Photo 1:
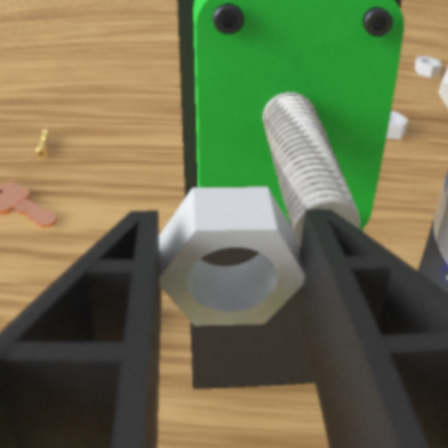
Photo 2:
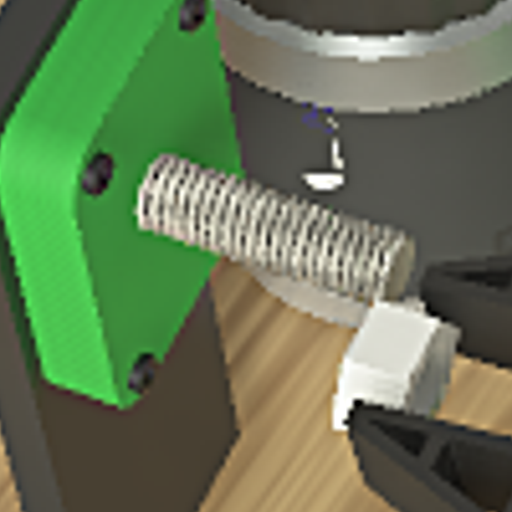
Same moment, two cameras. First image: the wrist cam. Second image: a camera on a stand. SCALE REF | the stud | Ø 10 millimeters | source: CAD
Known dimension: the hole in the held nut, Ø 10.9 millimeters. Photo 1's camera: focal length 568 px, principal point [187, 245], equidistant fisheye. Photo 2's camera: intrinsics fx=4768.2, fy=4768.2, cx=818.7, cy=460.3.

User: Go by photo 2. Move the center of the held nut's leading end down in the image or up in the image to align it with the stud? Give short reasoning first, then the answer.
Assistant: Leading end at [363, 365], stud at [398, 273]
Gap along the axis ≈ 1.7 mm
Pushed straight on, it lands at [350, 360]
Its miss has a component of 97.9 px down in the image
Scale that way ≈ 8.27 px/mm
Offset = 97.9 / 8.27 = 11.8 mm
So: Up

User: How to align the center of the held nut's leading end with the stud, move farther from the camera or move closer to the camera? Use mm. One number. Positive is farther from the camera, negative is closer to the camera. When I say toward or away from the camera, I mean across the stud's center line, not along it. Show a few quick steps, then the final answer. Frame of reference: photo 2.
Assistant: Photo 2: leading end at [363, 365], stud at [398, 273]
Photo 1: leading end at [227, 236], stud at [327, 228]
Let g be the gap along the axis, d the offset away from photo 2's camera, and s the offset downward in photo 2
s ≈ 11.8 mm
In photo 2 it looks -0.5 mm out along the axis: 0.96 g + 0.28 d = -0.5
In photo 1 it looks -3.1 mm out along the axis: 0.66 g + 0.74 d + 0.1 s = -3.1
Solving: g = 1.6 mm, d = -7.2 mm
So: 7.2
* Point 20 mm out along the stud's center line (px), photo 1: [361, 340]
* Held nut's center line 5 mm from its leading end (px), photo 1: [230, 261]
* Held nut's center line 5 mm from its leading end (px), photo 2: [401, 378]
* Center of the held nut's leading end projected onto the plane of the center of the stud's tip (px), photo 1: [226, 228]
